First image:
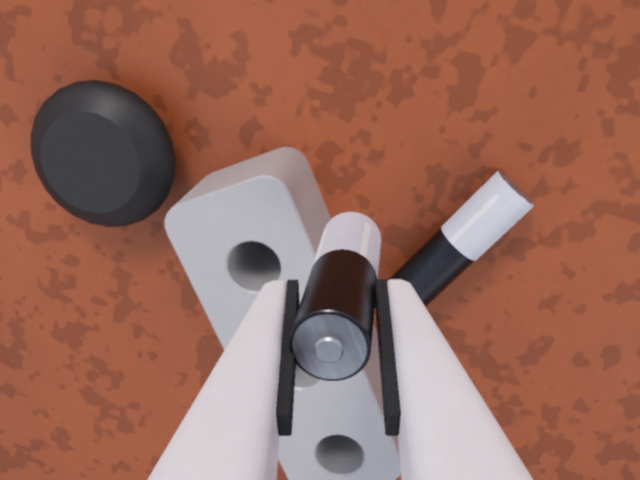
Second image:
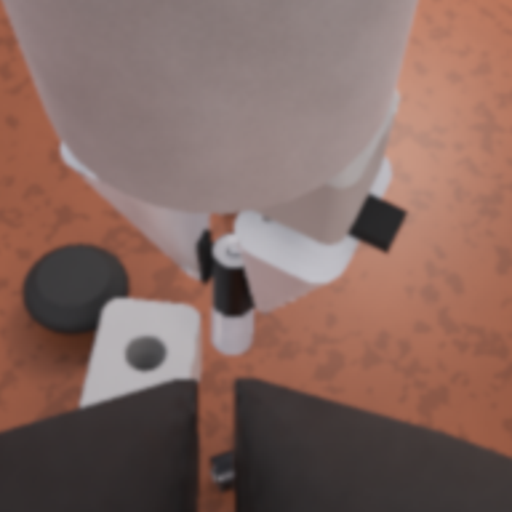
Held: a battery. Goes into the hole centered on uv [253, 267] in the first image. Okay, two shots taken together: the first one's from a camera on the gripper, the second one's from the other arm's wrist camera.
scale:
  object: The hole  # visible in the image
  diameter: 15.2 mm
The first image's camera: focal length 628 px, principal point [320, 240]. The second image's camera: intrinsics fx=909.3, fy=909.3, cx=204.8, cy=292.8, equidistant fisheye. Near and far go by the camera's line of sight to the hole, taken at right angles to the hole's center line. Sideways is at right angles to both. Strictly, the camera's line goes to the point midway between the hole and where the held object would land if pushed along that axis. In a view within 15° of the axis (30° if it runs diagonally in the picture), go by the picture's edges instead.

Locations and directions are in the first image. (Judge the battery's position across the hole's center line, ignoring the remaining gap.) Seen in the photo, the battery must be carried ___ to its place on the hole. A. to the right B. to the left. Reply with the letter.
B
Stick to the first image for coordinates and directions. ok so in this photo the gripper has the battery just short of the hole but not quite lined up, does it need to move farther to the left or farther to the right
farther to the left
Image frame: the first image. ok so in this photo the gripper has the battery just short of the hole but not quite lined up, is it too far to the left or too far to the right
too far to the right
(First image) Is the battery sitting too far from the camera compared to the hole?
No
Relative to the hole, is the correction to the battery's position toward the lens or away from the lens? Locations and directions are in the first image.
Away from the lens
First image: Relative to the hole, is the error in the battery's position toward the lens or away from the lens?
Toward the lens
